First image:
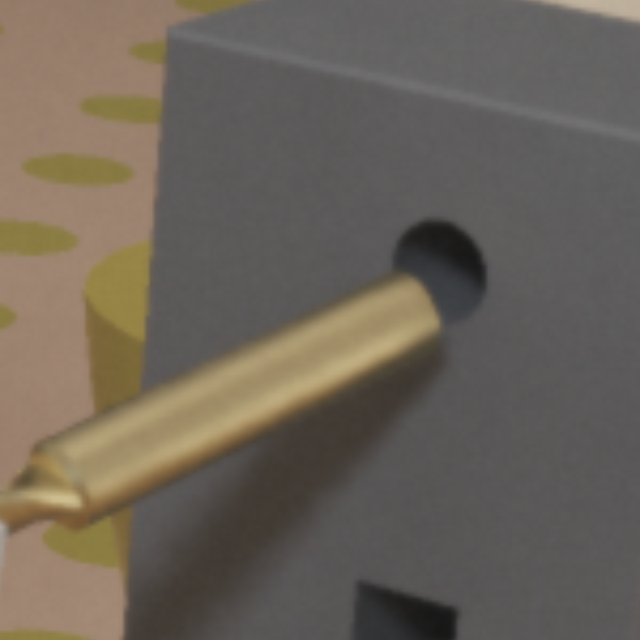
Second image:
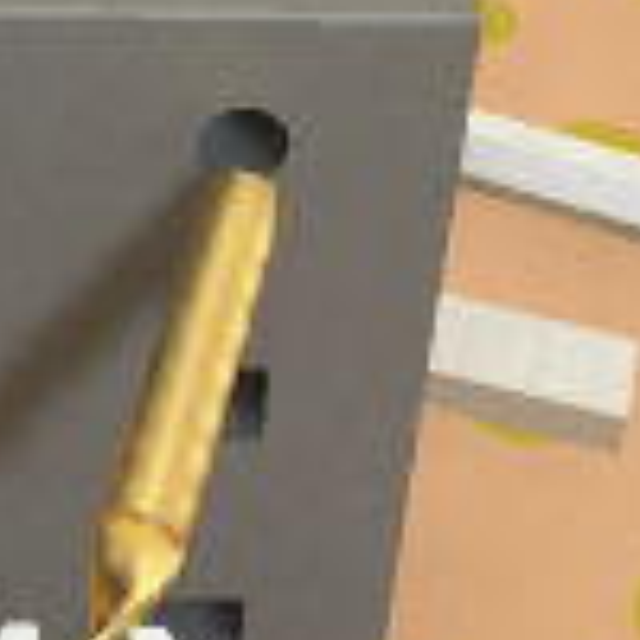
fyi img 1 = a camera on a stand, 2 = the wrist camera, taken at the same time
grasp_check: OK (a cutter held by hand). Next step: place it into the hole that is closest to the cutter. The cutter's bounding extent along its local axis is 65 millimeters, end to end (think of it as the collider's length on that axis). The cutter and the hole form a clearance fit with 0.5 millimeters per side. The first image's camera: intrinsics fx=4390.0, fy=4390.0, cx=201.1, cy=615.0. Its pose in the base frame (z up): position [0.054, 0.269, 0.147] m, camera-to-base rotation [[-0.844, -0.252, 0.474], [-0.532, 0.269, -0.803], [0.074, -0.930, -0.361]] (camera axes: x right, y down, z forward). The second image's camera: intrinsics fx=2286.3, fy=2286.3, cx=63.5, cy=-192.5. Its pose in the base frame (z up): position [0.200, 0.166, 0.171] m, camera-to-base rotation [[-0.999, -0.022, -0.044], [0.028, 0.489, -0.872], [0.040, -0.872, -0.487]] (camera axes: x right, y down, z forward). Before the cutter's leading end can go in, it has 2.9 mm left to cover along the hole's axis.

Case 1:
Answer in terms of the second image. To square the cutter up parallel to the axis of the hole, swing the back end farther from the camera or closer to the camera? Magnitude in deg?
closer, 11 degrees
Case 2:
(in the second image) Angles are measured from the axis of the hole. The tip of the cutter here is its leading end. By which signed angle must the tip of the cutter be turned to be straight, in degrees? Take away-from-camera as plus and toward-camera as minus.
+11°
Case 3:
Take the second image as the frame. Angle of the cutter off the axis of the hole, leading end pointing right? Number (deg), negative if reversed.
20
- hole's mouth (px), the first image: (439, 272)
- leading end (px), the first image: (415, 311)
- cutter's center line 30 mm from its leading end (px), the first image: (42, 494)
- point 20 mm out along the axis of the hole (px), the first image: (275, 341)
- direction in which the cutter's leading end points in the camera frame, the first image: [0.77, -0.40, 0.50]
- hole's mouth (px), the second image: (243, 145)
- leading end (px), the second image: (245, 190)
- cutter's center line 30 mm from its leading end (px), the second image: (136, 553)
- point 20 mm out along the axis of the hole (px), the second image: (272, 332)
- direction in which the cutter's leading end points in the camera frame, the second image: [0.29, -0.66, 0.70]
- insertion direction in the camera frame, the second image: [-0.03, -0.49, 0.87]
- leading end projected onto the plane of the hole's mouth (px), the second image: (242, 166)
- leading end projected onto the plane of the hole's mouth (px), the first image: (437, 301)
